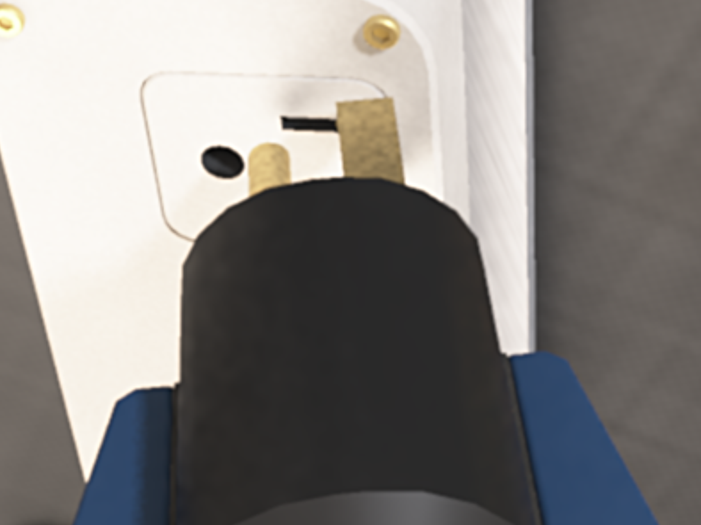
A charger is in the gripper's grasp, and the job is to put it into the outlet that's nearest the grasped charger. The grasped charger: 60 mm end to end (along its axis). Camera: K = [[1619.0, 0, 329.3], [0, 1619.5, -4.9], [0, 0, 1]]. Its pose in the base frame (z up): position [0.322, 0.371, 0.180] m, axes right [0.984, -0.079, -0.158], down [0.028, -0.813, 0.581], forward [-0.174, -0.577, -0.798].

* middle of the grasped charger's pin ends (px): [321, 150]
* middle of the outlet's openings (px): [271, 164]
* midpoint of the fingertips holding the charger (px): [341, 381]
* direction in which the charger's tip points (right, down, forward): [-0.06, -0.58, 0.82]
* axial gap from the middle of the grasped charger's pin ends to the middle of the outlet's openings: 3.9 mm
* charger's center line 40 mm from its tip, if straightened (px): [250, 438]
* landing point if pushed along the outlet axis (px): [326, 128]
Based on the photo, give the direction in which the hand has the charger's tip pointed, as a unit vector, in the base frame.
[-0.22, 0.00, -0.98]
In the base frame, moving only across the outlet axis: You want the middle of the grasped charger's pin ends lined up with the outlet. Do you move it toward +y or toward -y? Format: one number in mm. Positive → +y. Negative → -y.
-5.9
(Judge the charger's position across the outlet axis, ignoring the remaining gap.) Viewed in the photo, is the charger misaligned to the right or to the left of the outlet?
Right
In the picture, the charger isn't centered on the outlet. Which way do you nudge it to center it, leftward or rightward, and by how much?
Leftward, 5.0 mm
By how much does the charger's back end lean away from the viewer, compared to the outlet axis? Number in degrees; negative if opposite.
-3
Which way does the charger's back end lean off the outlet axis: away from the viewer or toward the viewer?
toward
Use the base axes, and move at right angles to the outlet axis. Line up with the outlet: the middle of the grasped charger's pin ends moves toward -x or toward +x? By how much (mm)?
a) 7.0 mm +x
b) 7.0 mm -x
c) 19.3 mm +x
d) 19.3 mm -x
b
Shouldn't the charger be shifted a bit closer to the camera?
No
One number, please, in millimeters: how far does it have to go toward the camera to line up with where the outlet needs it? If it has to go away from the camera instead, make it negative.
-7.6 mm
